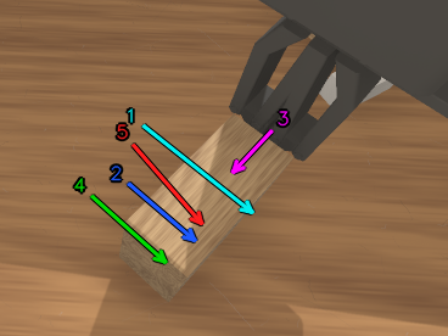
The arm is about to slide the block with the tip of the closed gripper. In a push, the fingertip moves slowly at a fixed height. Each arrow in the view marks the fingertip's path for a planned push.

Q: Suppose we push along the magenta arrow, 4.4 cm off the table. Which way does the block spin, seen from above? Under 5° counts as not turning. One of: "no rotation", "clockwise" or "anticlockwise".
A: no rotation
